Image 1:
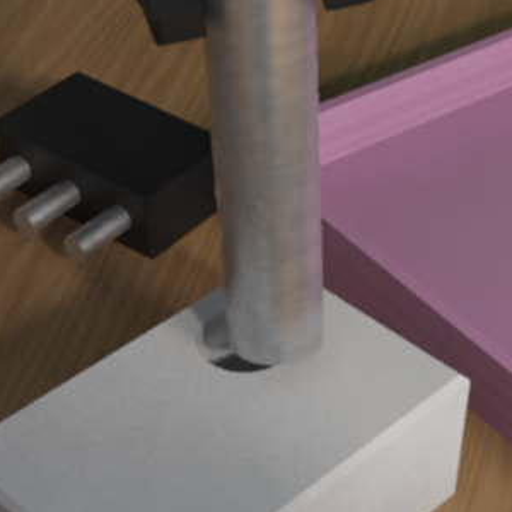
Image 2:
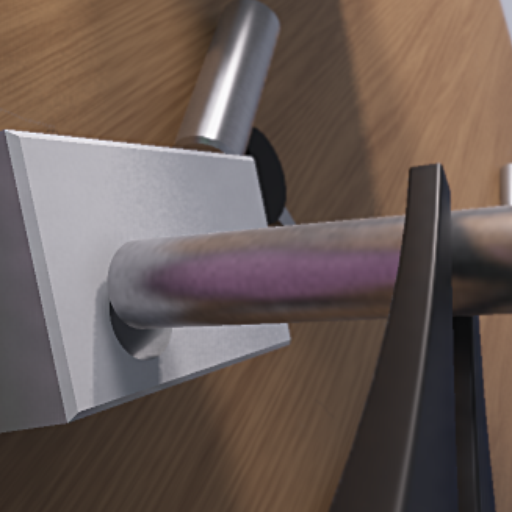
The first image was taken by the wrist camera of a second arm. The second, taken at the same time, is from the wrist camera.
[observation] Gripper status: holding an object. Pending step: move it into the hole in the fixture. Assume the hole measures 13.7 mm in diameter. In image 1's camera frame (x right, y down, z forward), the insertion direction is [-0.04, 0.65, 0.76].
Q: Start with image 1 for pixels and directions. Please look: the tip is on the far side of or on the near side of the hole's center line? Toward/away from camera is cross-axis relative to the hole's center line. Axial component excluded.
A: Near side

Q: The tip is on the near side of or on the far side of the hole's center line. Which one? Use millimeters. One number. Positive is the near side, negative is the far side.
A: 2

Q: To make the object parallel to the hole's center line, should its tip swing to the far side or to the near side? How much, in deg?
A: Far side, 7.0°

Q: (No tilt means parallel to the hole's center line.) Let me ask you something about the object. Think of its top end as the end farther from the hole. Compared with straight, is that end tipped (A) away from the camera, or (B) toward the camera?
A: A

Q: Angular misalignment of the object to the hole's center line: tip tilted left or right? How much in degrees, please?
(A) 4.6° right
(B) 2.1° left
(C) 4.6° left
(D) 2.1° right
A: D
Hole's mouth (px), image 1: (244, 340)
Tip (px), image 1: (276, 337)
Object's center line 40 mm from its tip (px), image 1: (261, 55)
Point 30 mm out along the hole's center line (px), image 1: (239, 156)
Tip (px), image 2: (141, 284)
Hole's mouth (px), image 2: (142, 315)
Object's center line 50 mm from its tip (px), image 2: (457, 263)
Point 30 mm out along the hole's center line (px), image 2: (317, 281)
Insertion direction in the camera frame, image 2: [-0.94, 0.17, 0.30]
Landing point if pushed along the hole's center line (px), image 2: (129, 286)
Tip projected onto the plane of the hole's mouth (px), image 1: (276, 349)

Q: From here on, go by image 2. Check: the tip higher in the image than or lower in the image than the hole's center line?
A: Higher

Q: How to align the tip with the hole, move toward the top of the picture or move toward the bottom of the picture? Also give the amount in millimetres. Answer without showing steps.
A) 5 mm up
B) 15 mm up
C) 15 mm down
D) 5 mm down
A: D
